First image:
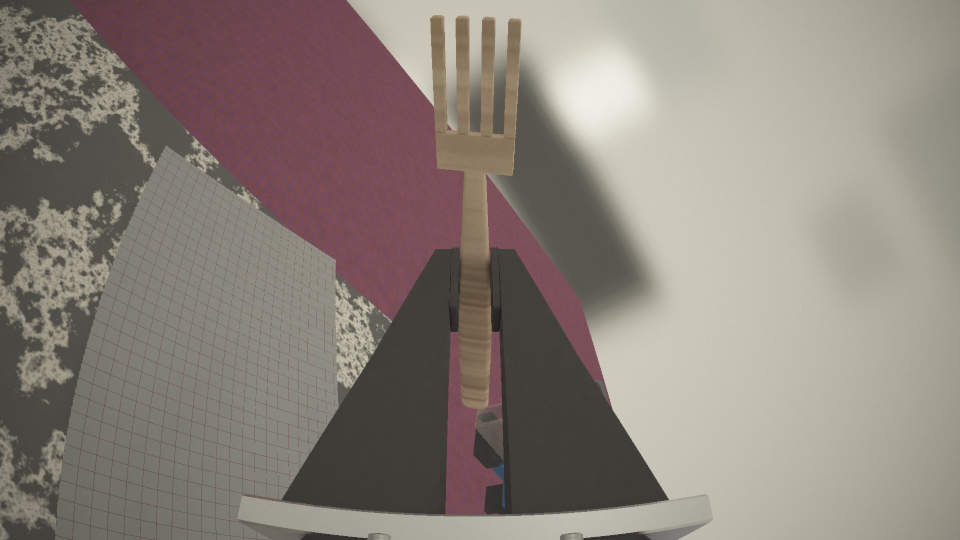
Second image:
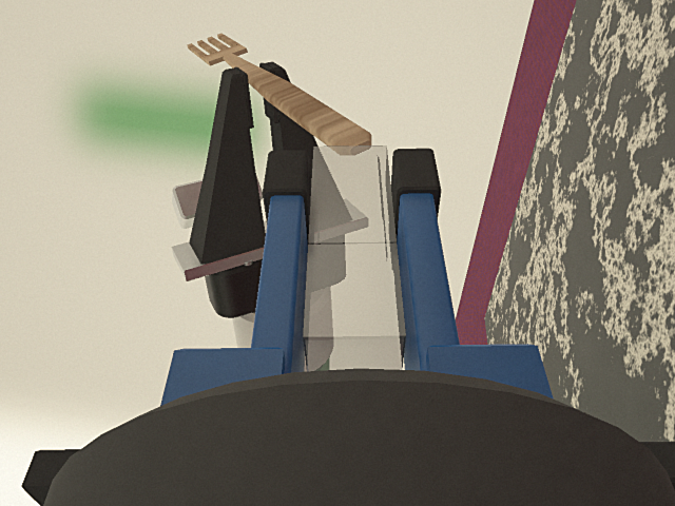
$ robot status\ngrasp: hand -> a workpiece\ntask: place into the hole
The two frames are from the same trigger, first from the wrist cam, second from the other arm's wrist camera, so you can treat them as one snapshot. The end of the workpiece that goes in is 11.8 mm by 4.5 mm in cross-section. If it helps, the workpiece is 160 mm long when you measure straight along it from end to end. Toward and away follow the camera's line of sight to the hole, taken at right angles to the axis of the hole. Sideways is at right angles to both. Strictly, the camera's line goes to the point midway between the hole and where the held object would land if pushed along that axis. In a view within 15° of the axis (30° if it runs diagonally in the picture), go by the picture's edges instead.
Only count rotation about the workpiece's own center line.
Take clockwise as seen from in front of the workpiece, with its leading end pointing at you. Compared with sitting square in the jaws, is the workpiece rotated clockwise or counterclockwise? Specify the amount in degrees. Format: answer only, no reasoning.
10.3° counterclockwise
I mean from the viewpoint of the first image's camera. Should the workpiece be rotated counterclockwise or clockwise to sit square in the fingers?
counterclockwise
